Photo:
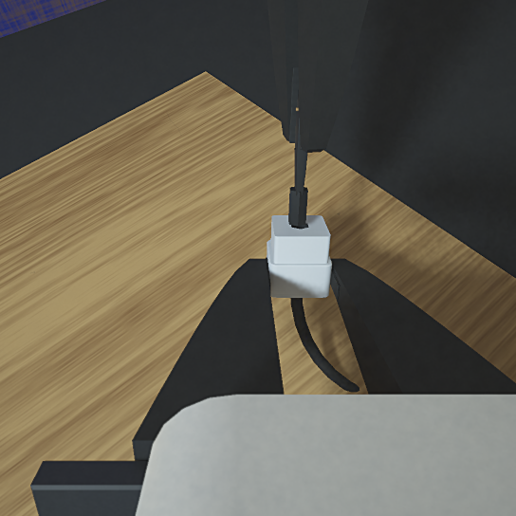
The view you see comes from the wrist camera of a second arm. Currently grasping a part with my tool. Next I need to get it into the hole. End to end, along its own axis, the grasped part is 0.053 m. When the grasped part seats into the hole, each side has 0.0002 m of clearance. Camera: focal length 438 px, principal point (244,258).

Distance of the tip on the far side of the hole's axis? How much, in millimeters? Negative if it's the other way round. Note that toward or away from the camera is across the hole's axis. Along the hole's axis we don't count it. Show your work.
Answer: Tip at (296,222), hole at (299,225)
Gap along the axis ≈ 2.4 mm
Pushed straight in, it lands at (296,229)
Its miss has a component of 3.9 px closer to the camera
Scale that way ≈ 1.05 px/mm
Offset = 3.9 / 1.05 = 3.7 mm
Final answer: -3.7
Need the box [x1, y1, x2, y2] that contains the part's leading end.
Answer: [288, 219, 305, 226]
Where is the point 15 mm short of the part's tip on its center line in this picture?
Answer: (299,181)
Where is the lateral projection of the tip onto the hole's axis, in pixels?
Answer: (300,219)
